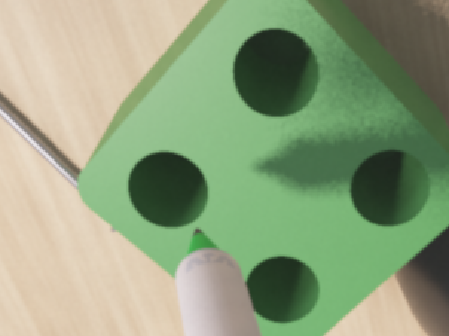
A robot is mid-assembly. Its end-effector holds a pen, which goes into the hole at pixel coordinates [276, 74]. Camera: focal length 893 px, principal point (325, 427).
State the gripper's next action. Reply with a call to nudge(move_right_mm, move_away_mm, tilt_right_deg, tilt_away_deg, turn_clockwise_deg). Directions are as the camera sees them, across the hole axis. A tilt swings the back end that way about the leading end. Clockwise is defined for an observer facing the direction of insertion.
nudge(9.3, -22.3, -11, 1, 0)

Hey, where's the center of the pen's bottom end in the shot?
(197, 230)

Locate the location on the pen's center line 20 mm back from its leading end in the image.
(209, 281)

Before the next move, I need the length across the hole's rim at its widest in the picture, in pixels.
90

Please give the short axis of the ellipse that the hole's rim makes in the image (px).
85

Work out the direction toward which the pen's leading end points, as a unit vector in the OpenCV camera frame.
[-0.21, -0.58, 0.79]

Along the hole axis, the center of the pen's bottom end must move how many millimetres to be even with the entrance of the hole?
Unclear when looking along the axis: about 22 to 42 mm. A look from the side would settle it.

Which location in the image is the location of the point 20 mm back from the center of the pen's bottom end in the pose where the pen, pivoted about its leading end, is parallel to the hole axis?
(185, 280)

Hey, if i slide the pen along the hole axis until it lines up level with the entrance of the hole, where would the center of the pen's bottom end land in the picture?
(210, 174)
